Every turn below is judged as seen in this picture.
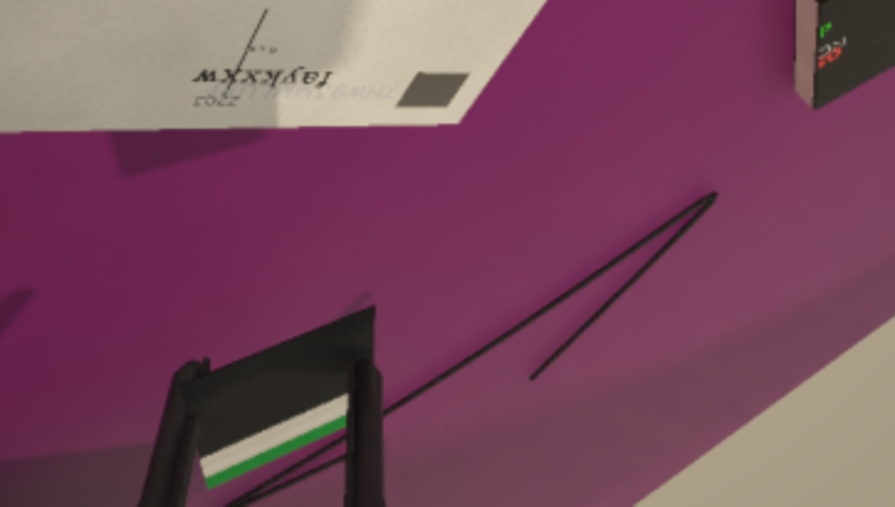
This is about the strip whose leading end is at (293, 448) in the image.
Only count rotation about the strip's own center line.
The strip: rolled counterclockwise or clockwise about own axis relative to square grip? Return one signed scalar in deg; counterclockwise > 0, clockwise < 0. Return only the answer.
22.2
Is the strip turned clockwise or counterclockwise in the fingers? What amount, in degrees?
22.2° counterclockwise
